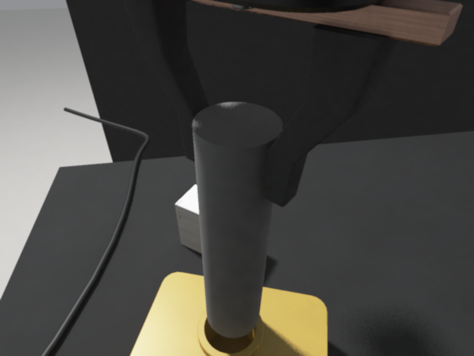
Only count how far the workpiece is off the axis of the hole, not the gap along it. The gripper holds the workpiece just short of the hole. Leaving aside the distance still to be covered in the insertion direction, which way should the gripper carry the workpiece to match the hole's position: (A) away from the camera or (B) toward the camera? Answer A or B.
B

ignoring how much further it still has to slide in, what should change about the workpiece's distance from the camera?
make it closer

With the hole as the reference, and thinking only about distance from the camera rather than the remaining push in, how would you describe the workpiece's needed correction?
Closer to the camera

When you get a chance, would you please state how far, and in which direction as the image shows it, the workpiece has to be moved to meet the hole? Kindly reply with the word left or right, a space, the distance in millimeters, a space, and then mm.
left 1.8 mm

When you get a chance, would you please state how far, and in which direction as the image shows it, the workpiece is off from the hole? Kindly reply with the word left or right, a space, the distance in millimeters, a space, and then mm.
right 1.8 mm
